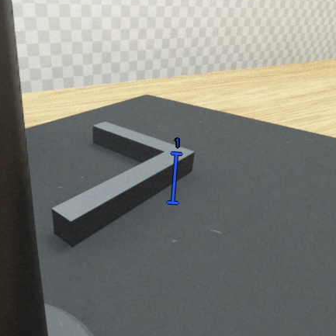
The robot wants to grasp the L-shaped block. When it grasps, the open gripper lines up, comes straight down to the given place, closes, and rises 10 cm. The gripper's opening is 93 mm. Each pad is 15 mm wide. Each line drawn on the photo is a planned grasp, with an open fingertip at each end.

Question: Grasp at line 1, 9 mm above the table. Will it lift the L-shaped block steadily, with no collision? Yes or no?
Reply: No
